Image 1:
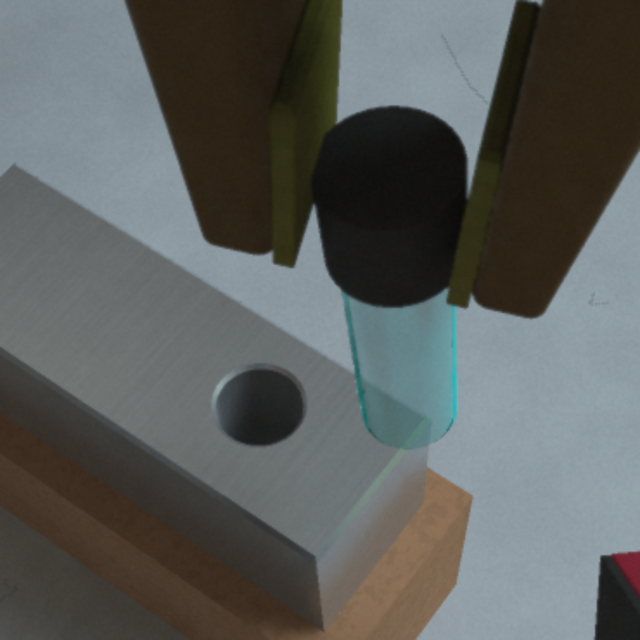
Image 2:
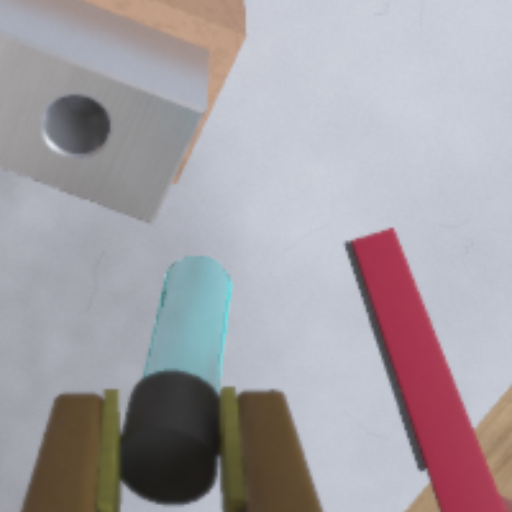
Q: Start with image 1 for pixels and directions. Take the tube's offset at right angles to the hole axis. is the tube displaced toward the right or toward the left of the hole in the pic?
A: toward the right
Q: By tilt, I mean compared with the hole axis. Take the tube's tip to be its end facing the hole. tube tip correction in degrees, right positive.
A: -4
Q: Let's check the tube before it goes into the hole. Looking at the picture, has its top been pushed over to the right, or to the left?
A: Left
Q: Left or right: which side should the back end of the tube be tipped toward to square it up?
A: Right
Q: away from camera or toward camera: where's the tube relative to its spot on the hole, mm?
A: toward camera, 18.3 mm
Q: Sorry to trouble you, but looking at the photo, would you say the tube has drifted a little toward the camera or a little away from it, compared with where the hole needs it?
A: toward
